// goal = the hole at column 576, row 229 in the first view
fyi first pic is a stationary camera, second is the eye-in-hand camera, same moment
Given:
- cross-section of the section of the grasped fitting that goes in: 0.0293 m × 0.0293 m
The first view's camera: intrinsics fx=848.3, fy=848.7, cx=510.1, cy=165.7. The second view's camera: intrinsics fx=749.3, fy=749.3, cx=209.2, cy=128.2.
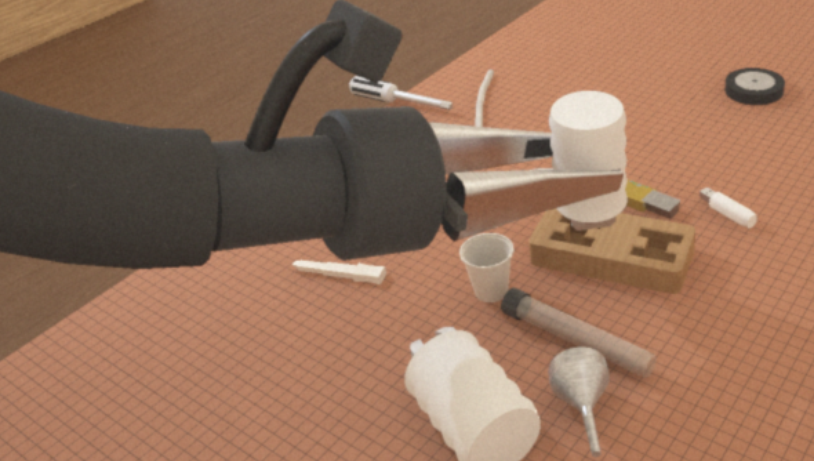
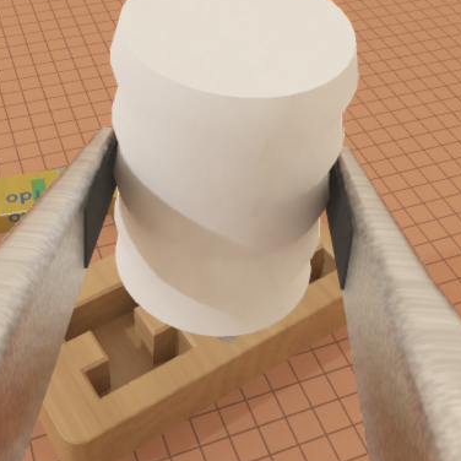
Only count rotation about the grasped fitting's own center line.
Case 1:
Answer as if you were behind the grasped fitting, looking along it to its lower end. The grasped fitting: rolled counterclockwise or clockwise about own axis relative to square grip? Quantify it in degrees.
26 deg clockwise
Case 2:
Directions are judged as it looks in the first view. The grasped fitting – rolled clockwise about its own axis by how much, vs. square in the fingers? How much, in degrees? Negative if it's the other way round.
26
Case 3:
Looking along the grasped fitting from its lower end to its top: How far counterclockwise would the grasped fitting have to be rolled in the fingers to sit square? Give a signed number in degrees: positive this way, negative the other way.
-26
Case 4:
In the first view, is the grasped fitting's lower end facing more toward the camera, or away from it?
Away
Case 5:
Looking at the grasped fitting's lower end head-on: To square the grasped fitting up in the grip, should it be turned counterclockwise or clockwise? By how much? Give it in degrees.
26 deg clockwise
